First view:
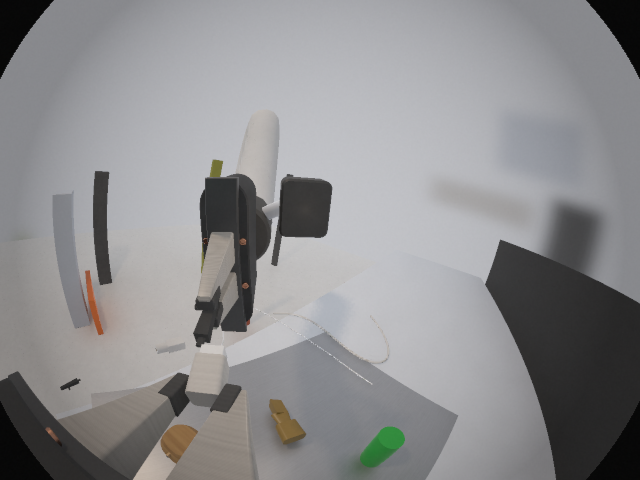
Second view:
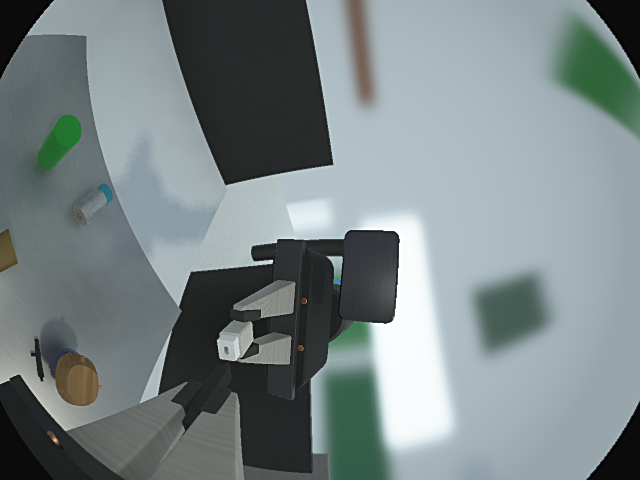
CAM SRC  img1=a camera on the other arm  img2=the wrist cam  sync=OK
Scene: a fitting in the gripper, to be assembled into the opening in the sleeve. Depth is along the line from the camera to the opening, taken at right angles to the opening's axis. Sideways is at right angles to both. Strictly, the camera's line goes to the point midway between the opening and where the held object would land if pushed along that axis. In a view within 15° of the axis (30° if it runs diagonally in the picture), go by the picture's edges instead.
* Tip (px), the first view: (199, 346)
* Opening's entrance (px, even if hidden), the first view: (214, 351)
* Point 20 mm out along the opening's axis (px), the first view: (221, 320)
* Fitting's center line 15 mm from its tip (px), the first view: (206, 322)
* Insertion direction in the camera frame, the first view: [0.19, 0.35, -0.92]
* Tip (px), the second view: (228, 365)
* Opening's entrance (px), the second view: (226, 350)
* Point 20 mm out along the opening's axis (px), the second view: (206, 373)
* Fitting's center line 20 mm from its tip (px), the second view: (211, 391)
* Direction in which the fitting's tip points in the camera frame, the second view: [-0.05, 0.02, 1.00]
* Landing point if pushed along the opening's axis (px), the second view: (229, 364)
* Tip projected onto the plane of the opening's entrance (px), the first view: (198, 349)
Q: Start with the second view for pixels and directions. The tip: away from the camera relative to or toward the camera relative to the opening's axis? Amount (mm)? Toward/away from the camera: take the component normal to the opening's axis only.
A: 5.2 mm away
